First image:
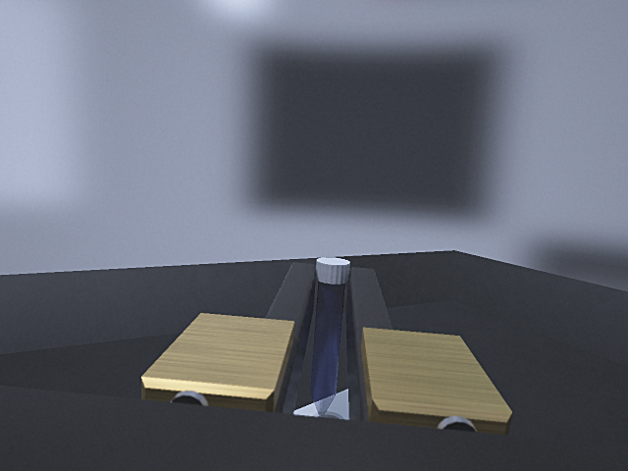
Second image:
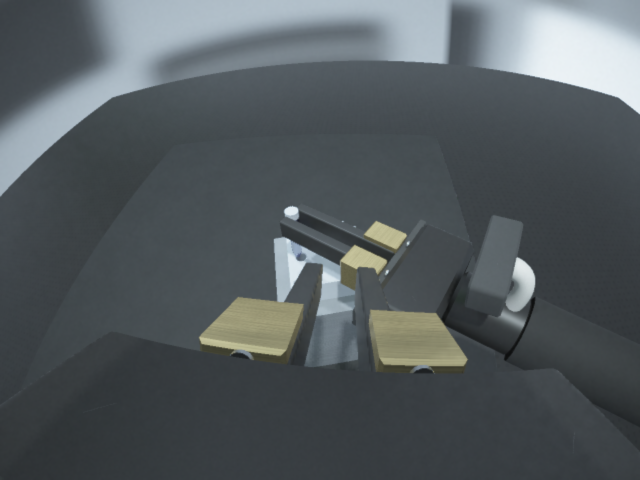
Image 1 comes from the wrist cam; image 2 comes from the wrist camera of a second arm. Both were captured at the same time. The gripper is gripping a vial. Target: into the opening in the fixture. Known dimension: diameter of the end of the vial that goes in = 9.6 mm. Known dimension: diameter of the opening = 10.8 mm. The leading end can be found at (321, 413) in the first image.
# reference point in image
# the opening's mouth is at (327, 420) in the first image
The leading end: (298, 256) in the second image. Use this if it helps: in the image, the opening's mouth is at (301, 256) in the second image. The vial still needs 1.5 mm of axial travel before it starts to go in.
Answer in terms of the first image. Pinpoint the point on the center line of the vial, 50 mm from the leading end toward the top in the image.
(331, 286)
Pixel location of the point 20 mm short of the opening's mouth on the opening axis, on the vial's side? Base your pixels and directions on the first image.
(330, 369)
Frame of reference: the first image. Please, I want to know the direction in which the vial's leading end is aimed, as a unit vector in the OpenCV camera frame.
[-0.07, 0.98, 0.16]
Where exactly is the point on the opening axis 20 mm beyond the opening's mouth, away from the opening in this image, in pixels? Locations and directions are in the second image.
(298, 242)
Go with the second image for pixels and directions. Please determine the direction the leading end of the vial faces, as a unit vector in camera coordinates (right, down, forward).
[0.04, 0.70, 0.71]
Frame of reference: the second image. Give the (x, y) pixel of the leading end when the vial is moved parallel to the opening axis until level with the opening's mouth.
(298, 257)
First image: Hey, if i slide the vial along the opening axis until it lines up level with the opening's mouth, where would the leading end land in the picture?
(321, 417)
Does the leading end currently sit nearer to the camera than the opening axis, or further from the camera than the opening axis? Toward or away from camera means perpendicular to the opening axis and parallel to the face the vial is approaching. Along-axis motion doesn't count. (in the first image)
further
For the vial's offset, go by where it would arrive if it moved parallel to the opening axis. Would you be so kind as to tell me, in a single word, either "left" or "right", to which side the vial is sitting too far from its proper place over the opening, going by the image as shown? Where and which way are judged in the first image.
left
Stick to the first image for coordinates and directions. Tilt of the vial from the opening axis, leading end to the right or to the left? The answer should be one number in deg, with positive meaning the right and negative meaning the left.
-2
